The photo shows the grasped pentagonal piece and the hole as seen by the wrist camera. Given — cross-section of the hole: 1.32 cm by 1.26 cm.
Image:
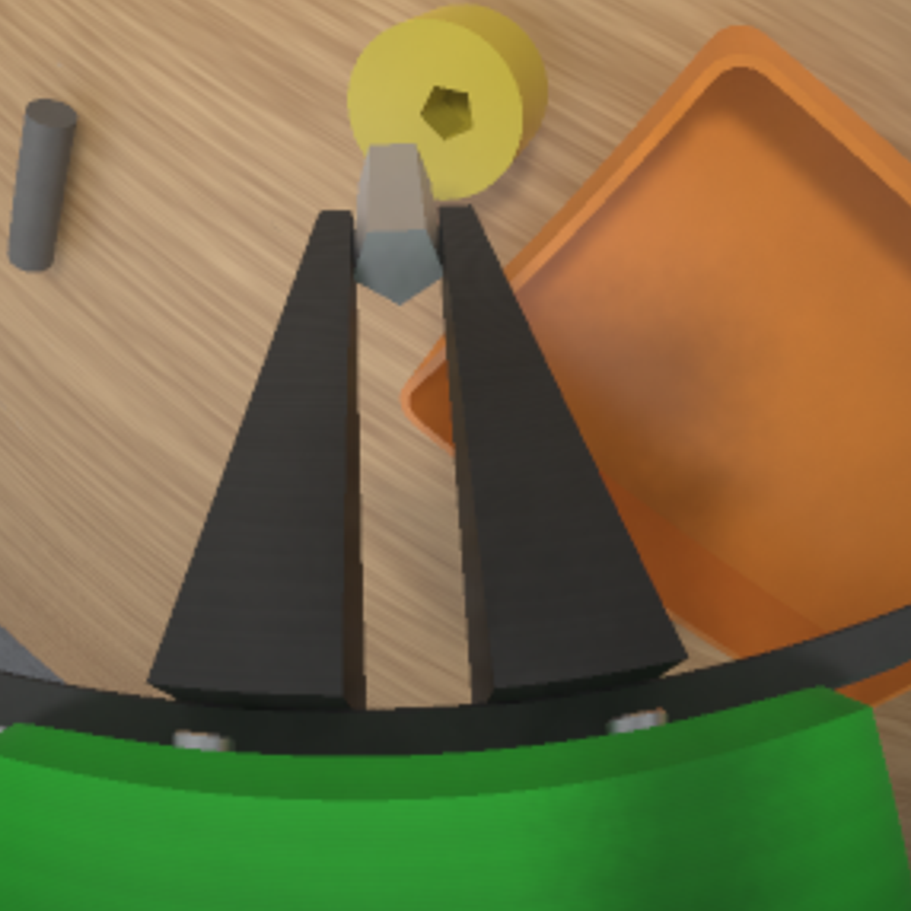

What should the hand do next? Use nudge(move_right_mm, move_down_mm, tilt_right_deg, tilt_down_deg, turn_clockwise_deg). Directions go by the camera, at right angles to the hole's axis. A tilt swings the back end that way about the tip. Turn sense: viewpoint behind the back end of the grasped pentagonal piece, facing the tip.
nudge(-5.3, 0.8, -25, -2, 9)
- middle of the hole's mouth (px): (447, 112)
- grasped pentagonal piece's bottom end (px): (393, 172)
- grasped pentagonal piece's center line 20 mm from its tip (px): (396, 223)
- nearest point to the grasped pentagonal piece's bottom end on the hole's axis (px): (367, 172)
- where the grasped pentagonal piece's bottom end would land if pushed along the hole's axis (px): (469, 111)
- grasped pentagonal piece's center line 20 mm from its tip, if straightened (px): (341, 213)
